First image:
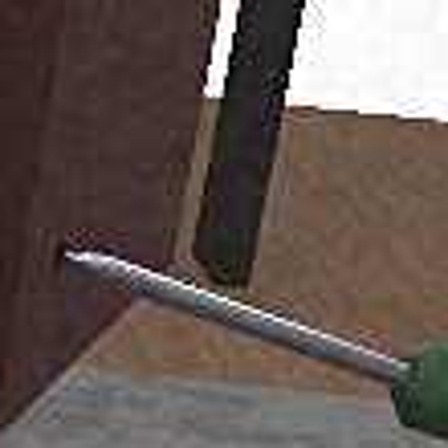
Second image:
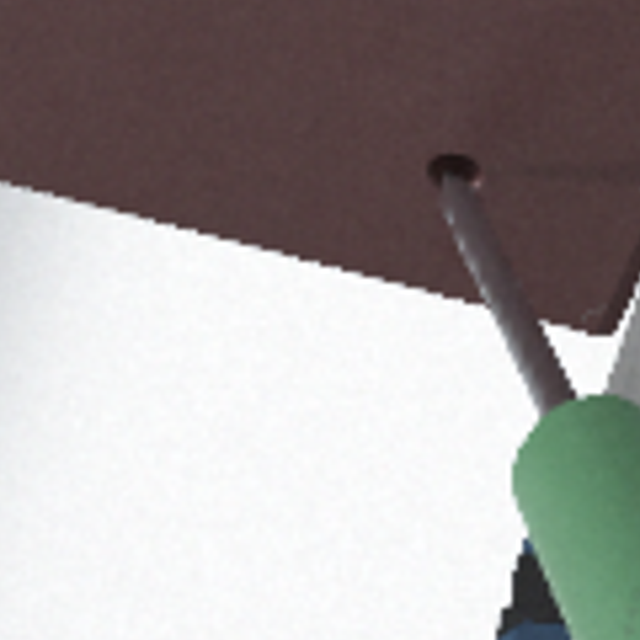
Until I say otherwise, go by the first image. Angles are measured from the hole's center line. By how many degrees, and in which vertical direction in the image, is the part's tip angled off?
8° up

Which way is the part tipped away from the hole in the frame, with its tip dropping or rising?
rising

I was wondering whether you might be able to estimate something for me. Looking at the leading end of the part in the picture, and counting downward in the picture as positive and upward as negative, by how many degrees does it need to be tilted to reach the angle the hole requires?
+8°

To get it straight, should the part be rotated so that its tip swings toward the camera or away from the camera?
Away from the camera

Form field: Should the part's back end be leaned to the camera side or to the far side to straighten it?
The back end should be leaned 32° to the camera side.
